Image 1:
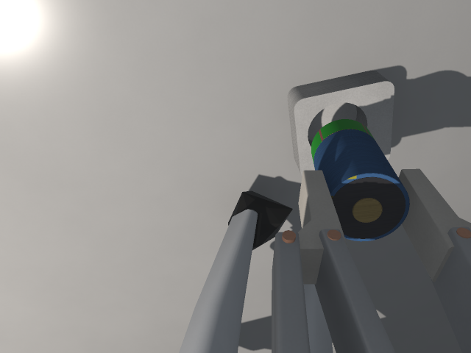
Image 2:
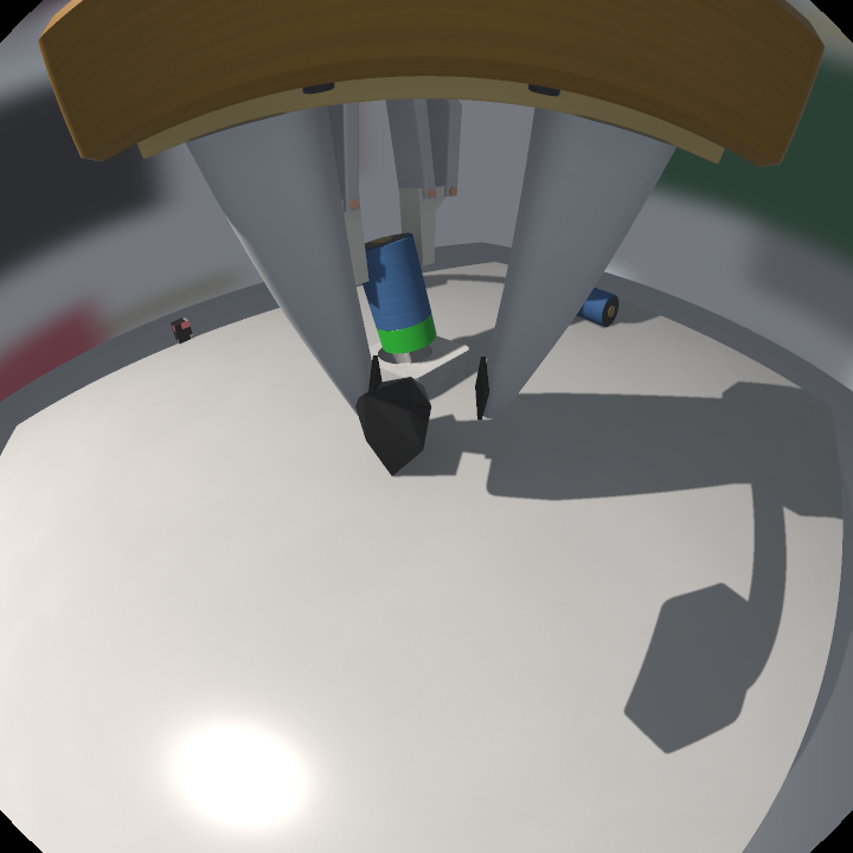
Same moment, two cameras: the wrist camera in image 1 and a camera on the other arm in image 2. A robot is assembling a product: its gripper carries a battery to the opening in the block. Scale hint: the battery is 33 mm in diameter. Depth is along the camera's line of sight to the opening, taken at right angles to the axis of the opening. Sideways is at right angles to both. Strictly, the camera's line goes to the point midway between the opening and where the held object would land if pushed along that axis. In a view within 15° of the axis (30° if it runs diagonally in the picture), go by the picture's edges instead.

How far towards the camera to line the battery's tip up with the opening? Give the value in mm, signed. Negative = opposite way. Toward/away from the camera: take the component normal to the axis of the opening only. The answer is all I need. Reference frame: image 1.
4
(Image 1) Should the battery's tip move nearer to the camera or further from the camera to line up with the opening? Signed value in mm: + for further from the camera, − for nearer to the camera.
-4
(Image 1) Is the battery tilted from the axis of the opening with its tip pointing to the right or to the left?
right
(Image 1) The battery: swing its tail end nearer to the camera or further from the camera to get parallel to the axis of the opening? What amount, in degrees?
10° further
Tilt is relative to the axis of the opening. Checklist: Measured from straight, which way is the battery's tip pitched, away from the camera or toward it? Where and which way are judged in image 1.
The tip is pitched 10° away from the camera.
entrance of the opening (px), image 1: (337, 131)
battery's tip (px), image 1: (341, 147)
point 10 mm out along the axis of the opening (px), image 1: (343, 139)
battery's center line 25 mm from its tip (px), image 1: (350, 168)
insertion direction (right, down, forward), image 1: [-0.09, -0.56, 0.82]
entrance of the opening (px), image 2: (405, 351)
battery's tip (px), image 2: (409, 340)
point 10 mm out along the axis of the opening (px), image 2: (404, 336)
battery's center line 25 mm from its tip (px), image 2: (398, 301)
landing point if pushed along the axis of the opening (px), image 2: (410, 354)
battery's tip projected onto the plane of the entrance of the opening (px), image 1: (336, 139)
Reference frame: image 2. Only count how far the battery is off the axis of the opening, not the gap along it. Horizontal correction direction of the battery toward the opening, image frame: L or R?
L
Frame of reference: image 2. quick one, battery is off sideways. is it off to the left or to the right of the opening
to the right
